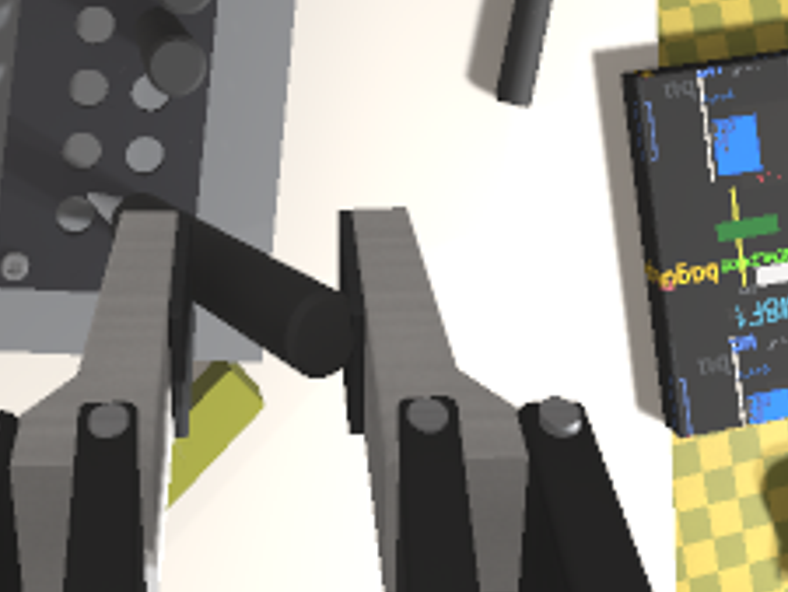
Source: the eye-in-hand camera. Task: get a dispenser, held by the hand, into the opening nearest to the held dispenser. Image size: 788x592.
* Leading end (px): x=90, y=195
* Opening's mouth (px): x=81, y=152
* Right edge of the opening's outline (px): x=101, y=151
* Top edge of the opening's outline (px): x=81, y=132
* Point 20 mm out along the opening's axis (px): x=80, y=170
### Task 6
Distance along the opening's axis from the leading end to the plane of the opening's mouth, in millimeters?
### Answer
Unclear from nearly end-on: probably 27 to 56 mm. A look from the side would help.
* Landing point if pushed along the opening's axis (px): x=91, y=151
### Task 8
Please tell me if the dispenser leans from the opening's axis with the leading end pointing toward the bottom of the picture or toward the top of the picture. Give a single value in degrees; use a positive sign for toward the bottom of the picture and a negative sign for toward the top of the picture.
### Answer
1
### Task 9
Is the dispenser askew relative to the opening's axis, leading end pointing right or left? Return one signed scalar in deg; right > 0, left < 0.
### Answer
-20
